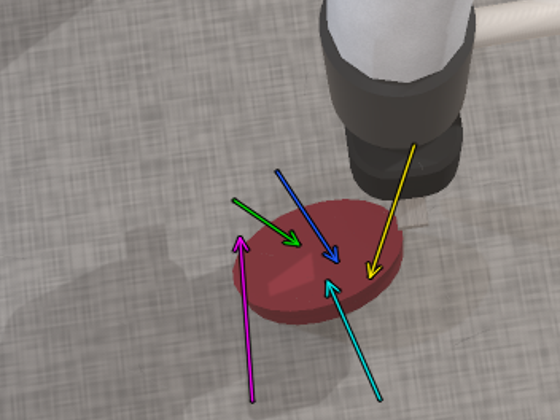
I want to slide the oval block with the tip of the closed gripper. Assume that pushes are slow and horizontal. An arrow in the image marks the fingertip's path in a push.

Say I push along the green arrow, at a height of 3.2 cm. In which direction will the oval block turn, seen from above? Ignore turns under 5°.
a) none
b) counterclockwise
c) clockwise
a
